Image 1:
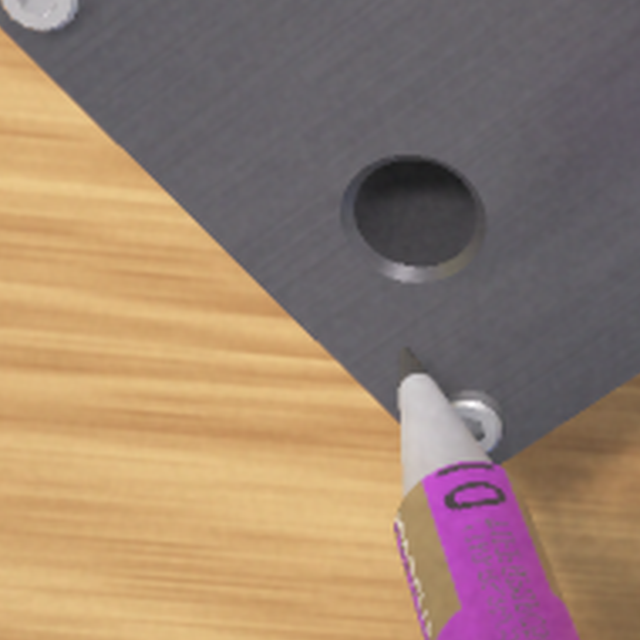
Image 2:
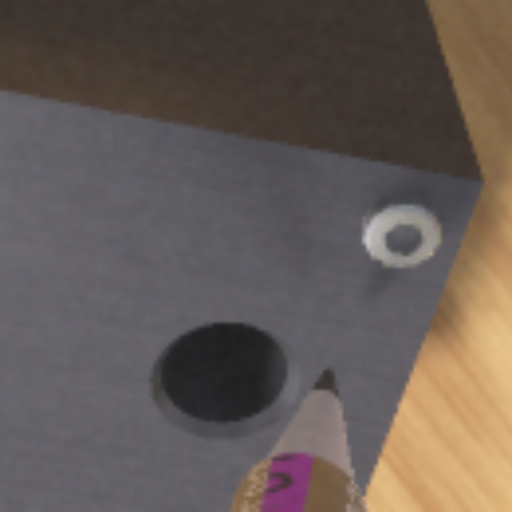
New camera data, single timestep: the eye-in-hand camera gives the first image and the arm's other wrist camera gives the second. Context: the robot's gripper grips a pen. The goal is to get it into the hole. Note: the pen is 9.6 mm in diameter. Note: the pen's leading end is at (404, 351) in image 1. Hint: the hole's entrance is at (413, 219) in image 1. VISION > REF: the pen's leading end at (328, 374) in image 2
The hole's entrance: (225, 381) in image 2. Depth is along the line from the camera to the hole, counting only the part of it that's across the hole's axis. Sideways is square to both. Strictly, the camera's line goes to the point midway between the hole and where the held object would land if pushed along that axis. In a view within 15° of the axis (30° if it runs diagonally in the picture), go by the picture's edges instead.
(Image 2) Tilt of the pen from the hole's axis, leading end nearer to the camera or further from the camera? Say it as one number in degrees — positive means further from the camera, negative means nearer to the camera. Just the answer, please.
20
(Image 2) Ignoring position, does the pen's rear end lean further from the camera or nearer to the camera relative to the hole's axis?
Nearer
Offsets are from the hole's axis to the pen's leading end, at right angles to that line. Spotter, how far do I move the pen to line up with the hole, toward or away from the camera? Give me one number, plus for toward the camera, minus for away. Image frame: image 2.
-4.7 mm
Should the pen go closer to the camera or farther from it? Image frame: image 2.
Farther
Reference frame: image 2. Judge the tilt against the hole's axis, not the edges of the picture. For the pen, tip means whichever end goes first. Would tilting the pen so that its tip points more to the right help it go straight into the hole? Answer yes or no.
no
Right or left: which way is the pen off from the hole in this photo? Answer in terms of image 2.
It's off to the right.
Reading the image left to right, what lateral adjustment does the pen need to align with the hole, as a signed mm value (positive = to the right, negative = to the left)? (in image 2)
-8.5 mm
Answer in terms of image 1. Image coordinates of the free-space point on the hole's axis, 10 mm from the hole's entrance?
(388, 280)
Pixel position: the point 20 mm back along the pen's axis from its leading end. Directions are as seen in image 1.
(452, 492)
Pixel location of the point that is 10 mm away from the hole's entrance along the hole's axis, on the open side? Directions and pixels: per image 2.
(236, 473)
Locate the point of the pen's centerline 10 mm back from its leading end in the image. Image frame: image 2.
(317, 433)
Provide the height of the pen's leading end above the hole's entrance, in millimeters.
5.8 mm
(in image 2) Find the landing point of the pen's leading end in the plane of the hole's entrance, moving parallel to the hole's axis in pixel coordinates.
(319, 323)
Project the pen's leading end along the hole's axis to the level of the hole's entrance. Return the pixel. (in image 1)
(418, 314)
